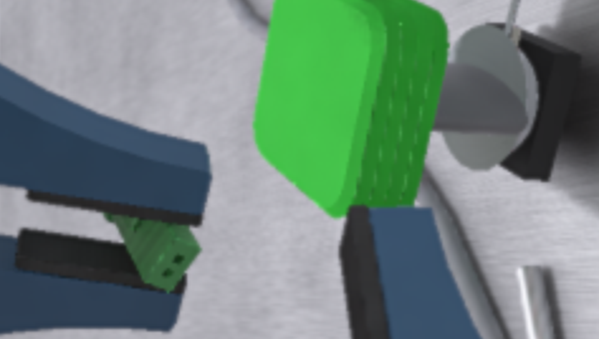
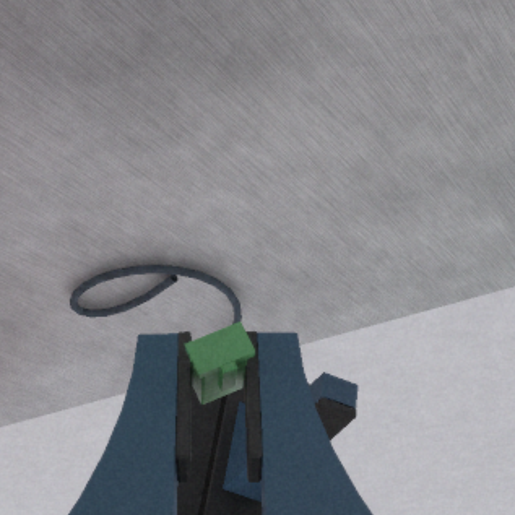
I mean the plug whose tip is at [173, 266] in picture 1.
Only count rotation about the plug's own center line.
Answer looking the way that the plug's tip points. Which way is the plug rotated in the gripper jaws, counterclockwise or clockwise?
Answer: Counterclockwise
